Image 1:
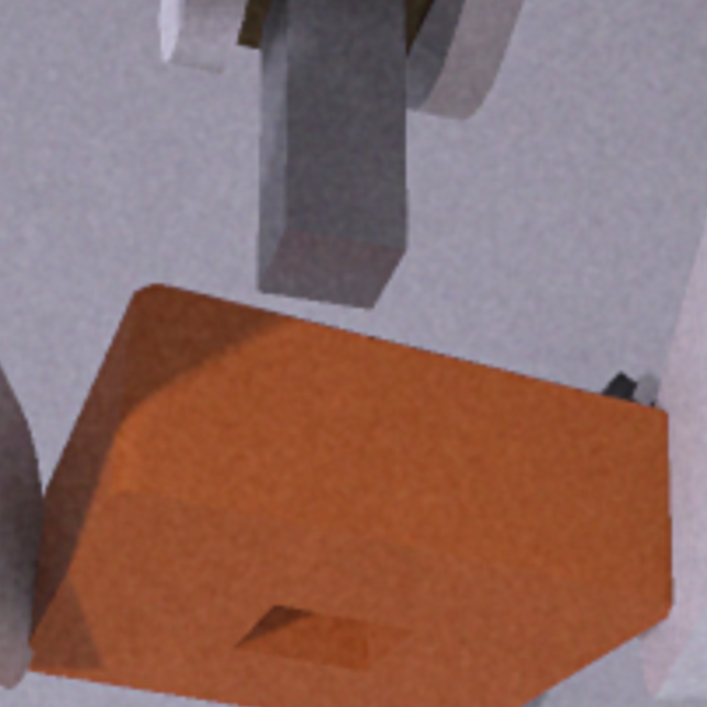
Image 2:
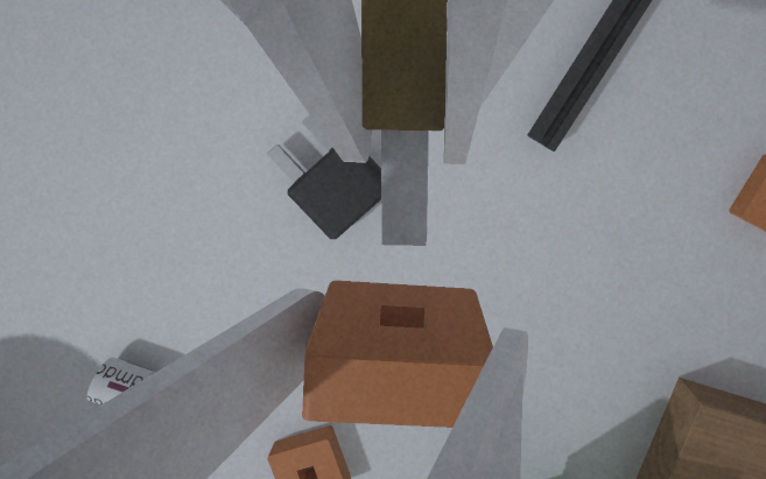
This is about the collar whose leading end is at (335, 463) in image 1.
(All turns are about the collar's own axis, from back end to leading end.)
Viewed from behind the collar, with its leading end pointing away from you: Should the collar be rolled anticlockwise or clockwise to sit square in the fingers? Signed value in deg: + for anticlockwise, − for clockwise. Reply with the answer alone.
22
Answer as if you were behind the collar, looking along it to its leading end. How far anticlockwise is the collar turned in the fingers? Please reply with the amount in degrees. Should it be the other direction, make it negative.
-22
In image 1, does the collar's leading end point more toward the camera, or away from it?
Away
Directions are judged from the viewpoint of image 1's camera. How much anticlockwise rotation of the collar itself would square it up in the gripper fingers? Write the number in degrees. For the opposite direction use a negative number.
22
